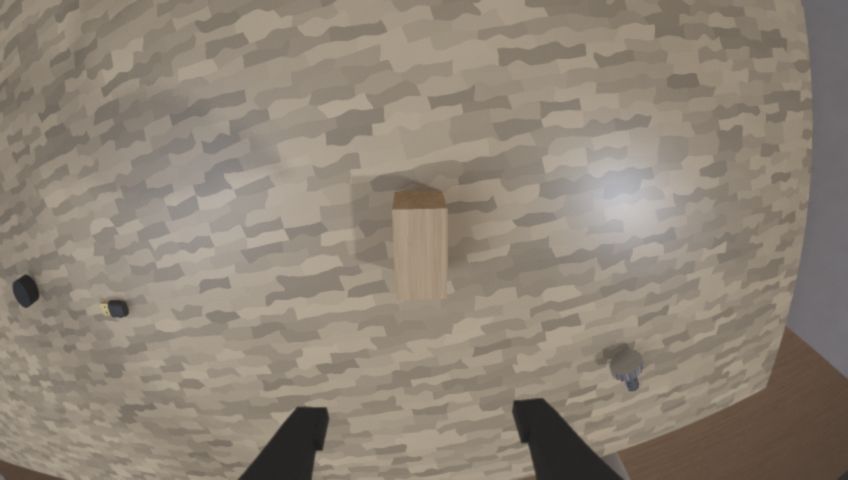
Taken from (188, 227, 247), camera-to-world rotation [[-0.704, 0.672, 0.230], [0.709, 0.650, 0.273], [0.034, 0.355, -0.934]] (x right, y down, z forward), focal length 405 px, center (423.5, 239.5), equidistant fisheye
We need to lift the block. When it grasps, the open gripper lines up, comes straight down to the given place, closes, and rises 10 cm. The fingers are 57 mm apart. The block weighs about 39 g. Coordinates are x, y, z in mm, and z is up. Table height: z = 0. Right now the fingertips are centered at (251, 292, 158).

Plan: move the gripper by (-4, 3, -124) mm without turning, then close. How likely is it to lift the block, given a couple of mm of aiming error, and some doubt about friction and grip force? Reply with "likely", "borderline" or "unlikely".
likely

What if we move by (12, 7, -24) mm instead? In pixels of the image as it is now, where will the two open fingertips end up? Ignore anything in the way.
(333, 392) and (484, 388)

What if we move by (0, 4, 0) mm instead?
(337, 417) and (519, 410)

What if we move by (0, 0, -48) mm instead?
(347, 329) and (486, 324)
